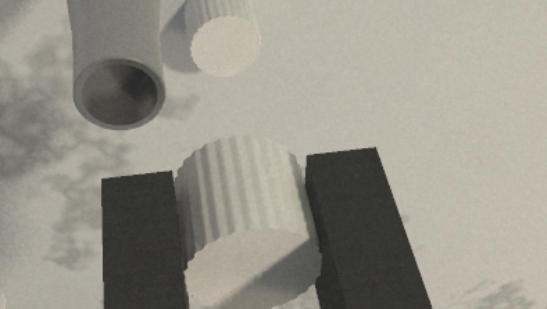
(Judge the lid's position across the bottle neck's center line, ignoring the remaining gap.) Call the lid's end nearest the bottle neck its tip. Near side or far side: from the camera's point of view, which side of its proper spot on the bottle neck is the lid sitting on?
Far side

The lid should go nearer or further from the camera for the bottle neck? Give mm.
Nearer, 10 mm.

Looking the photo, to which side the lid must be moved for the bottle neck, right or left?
Left

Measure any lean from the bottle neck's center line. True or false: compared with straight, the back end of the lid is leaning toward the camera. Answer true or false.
false

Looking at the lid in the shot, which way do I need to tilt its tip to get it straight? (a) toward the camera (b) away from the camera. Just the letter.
b
